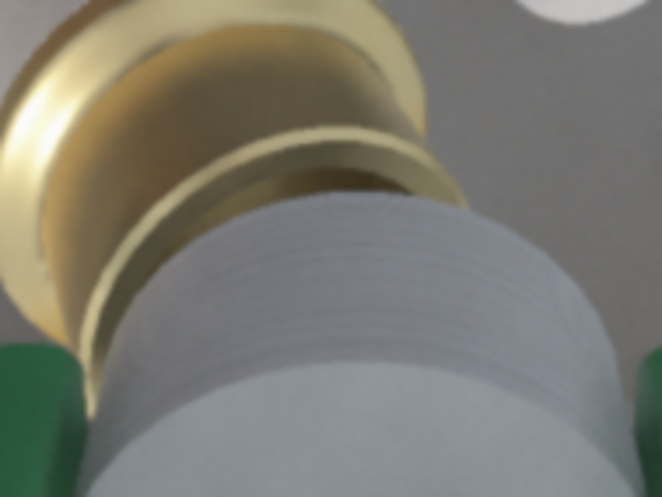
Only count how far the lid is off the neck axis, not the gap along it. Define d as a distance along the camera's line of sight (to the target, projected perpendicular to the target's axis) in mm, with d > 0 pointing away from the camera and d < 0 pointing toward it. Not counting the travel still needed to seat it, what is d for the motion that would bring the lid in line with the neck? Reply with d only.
1
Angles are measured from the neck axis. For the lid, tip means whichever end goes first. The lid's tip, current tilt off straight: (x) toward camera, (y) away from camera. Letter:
y
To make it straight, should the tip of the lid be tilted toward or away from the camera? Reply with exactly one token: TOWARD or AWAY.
TOWARD
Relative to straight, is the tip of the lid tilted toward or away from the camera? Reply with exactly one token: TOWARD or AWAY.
AWAY
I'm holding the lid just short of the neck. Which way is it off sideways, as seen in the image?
Right.
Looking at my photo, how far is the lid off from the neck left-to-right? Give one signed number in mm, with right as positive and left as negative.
+2 mm
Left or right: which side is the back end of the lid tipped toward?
Left
